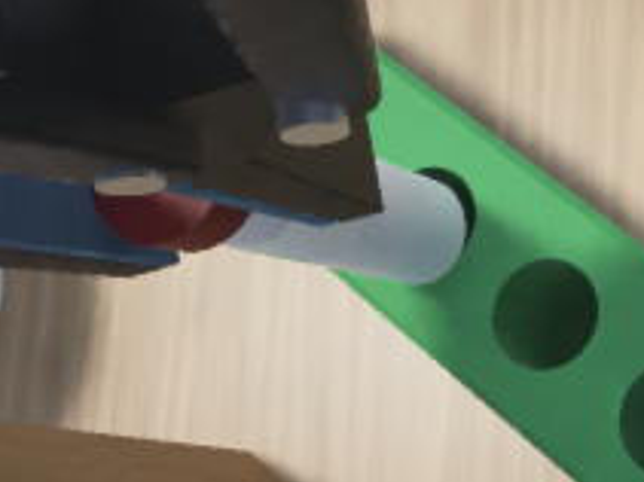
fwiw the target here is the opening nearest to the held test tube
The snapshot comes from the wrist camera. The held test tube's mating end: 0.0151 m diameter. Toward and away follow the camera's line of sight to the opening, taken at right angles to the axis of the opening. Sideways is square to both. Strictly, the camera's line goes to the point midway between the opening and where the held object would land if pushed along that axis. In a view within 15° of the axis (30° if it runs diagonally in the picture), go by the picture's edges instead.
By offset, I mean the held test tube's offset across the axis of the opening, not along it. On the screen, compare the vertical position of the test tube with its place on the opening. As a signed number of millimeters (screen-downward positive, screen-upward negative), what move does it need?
-2.0 mm
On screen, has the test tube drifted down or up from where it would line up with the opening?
Down
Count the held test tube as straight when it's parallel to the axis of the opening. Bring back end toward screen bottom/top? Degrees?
Toward screen top, 8°
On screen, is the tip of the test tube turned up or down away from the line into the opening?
up
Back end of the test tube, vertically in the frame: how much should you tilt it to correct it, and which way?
8°, up
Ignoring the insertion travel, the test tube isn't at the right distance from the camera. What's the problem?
It's too close to the camera.
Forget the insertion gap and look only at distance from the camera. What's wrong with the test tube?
Too close to the camera.
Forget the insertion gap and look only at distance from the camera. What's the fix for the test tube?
Move it away from the camera.
